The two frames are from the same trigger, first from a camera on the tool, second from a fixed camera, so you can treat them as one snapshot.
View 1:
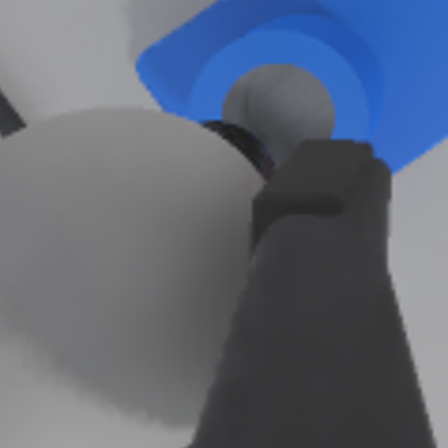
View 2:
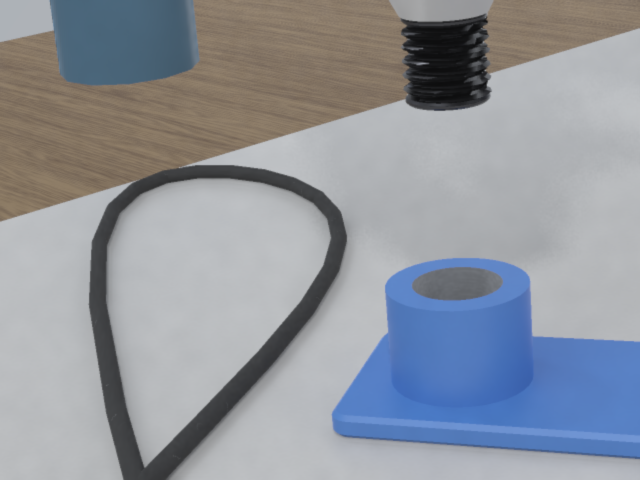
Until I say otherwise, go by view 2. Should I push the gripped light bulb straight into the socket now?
Yes. It's lined up and straight, so push it straight in.
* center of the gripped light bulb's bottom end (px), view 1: [214, 181]
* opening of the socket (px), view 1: [278, 118]
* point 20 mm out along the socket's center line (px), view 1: [239, 155]
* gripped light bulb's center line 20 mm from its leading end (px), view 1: [151, 241]
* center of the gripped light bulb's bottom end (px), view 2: [448, 100]
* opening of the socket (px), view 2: [457, 283]
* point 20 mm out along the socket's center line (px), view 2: [450, 167]
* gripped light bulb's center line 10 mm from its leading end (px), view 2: [444, 37]
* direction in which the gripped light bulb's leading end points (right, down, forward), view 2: [0.08, 0.94, 0.33]
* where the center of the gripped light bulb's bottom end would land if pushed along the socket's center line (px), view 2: [457, 283]
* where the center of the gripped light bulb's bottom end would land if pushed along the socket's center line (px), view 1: [279, 118]
